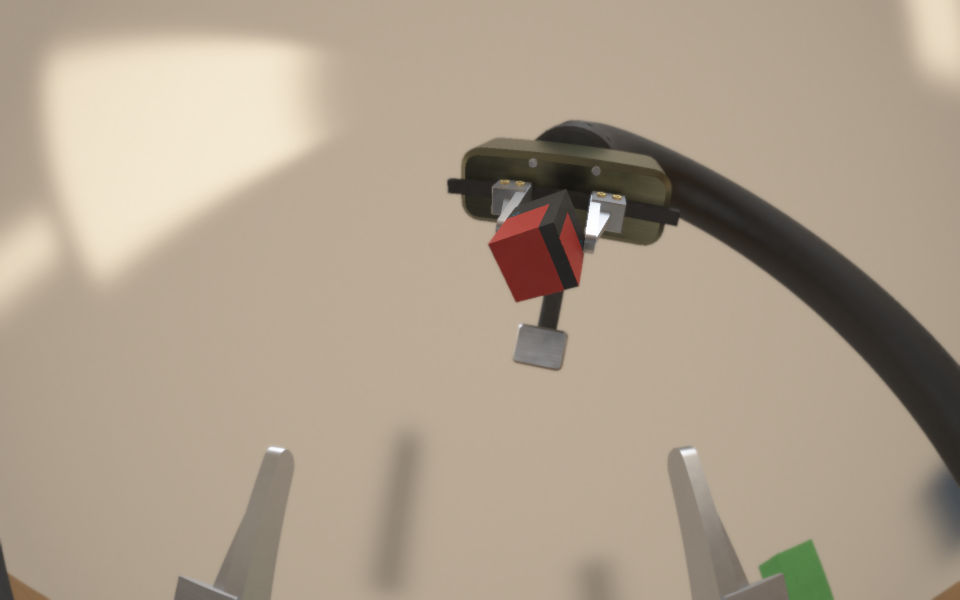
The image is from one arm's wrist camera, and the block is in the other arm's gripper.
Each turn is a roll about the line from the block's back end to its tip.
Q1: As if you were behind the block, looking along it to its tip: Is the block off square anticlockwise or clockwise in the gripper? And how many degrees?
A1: 27° clockwise
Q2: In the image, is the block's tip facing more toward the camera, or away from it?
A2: toward
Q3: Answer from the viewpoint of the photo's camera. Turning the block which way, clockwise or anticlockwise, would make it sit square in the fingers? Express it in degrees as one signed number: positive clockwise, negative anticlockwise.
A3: 27
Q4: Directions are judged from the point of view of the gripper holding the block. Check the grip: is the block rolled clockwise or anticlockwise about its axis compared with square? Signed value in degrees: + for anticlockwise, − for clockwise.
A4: -27
